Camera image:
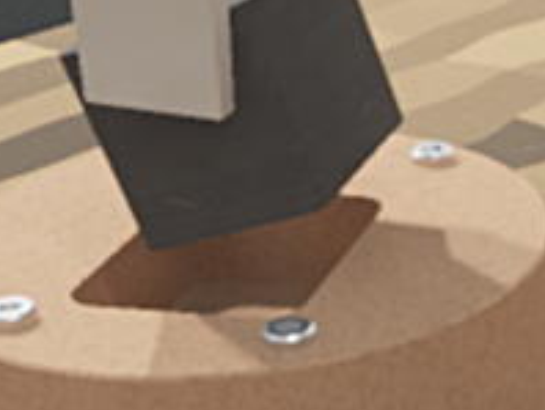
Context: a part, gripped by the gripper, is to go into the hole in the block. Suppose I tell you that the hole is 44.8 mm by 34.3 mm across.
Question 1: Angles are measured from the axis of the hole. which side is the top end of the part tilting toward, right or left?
left
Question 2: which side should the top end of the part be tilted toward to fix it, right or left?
right
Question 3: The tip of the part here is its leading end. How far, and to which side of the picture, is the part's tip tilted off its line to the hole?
15.1° to the right
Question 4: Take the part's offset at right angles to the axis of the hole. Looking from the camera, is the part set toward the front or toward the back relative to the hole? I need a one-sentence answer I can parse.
It is set toward the front.
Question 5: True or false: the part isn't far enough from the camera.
True
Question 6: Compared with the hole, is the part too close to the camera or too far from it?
Too close
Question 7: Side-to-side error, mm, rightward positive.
8 mm
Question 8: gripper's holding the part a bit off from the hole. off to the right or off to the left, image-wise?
to the right
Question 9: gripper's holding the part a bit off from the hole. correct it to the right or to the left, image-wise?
to the left
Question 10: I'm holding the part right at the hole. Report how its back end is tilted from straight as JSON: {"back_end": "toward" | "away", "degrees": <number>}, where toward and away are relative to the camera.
{"back_end": "away", "degrees": 7.2}
